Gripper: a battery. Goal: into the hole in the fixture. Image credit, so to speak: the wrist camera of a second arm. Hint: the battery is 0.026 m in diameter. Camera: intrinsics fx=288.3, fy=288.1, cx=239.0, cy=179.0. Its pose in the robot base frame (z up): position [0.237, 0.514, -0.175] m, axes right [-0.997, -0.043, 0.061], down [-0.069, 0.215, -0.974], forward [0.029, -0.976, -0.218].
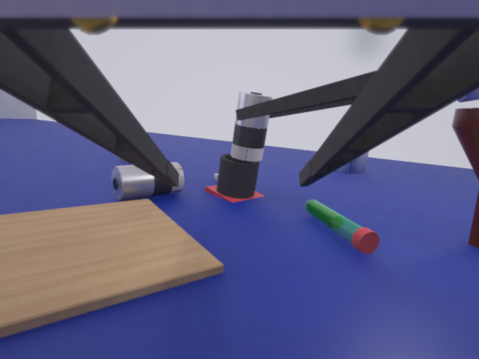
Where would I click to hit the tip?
(246, 157)
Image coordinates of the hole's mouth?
(240, 158)
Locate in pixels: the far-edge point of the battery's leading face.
(246, 154)
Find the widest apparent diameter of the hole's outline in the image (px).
31 px
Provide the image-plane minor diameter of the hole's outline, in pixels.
7 px
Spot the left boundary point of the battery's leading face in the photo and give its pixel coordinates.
(230, 155)
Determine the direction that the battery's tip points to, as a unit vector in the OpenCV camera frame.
[-0.14, 0.94, 0.30]
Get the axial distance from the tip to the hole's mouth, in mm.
3.9 mm
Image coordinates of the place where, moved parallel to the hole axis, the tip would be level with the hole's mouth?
(245, 162)
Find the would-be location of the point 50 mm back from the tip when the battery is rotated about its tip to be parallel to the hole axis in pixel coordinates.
(255, 94)
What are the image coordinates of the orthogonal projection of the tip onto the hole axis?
(240, 154)
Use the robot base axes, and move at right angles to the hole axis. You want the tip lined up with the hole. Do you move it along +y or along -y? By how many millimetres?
Can't tell exactly from this view: probably between 20.0 mm -y and 5.0 mm -y. I'd look again from closer, or from another side.
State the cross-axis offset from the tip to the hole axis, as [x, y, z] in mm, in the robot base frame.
[4.9, -9.2, 1.2]
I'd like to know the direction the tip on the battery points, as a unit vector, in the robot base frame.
[0.08, -0.09, -0.99]
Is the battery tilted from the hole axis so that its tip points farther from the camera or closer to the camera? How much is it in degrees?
0°
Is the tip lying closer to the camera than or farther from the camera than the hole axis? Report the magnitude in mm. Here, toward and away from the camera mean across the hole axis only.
Unclear from this view: somewhere between 16.0 mm closer and 0.0 mm. I'd look again from closer, or from another side.
